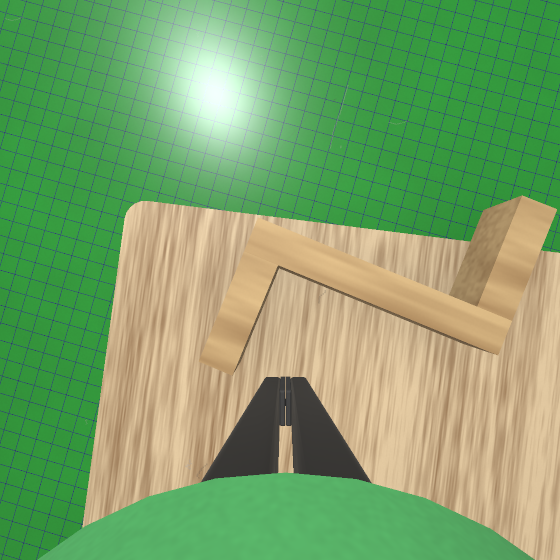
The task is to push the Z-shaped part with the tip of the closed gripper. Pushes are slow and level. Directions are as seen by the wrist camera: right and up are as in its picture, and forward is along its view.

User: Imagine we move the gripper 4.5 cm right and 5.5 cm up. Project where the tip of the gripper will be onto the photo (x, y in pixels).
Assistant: (388, 263)

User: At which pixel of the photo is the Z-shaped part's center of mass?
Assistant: (368, 285)

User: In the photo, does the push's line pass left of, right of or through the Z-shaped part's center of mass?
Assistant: Through it

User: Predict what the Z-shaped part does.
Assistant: It slides along with almost no turn.

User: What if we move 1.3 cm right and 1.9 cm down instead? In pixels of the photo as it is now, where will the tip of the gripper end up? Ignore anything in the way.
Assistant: (316, 436)

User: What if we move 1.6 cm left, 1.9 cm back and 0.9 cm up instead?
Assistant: (242, 384)

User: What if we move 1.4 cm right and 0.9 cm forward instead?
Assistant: (314, 384)

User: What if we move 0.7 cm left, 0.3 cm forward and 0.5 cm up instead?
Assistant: (268, 376)
